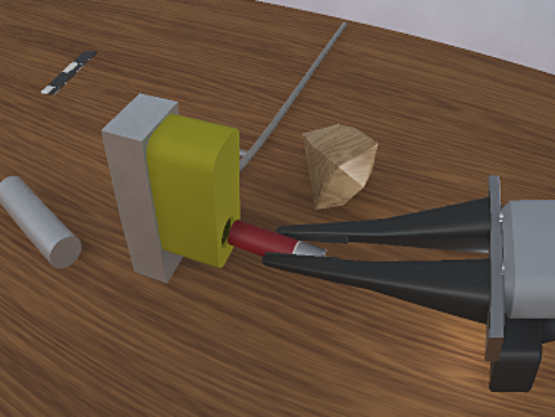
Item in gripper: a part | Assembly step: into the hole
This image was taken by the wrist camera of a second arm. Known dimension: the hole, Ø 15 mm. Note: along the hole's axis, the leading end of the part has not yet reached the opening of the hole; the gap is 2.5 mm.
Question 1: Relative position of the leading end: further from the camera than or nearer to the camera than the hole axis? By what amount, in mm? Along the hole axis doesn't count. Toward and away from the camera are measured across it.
Hard to tell from this view: probably between 3 mm nearer and 10 mm further. I'd look again from closer, or from another side.
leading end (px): [233, 231]
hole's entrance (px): [228, 232]
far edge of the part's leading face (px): [237, 233]
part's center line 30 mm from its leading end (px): [285, 250]
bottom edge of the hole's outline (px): [224, 245]
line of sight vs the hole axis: 74°
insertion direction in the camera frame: [-0.95, -0.21, 0.21]
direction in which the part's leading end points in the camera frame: [-0.92, -0.26, 0.28]
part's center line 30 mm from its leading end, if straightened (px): [287, 246]
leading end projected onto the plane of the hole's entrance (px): [228, 230]
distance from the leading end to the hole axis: 1 mm
